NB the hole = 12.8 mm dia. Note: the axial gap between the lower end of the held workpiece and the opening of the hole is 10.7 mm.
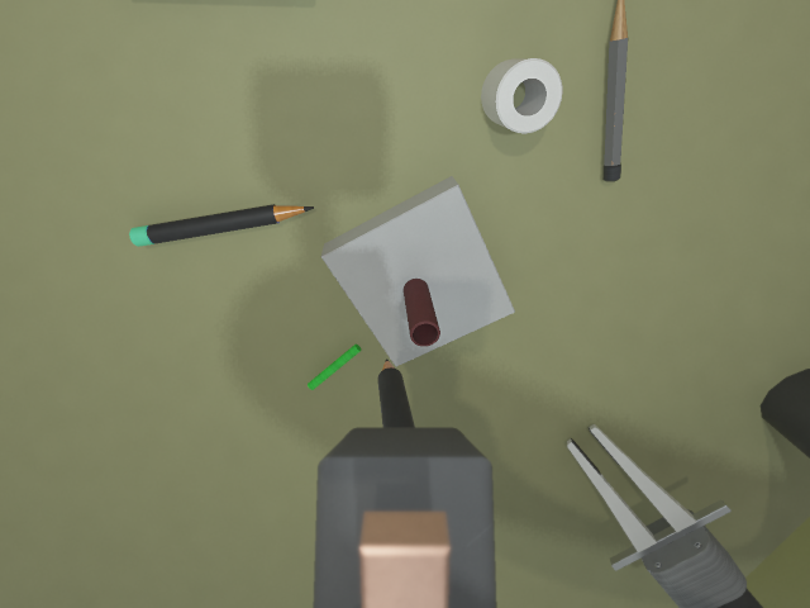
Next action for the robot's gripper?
Swing the held workpiece's back end 4° left and 14° farther from the camera, pivoting on its leading end. Move the held workpiece 20.5 mm right and 4.5 mm closer to the camera. Then guide it straight in.
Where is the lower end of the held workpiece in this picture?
(386, 360)
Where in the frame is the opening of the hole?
(425, 334)
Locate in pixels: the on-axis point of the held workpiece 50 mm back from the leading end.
(396, 411)
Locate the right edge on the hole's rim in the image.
(437, 332)
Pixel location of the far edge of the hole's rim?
(426, 344)
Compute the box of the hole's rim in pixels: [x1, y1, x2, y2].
[412, 323, 437, 344]
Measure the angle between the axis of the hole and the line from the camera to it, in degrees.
34°
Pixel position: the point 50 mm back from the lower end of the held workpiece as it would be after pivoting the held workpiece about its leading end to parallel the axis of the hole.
(391, 439)
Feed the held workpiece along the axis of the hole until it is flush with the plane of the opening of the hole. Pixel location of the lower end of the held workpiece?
(386, 347)
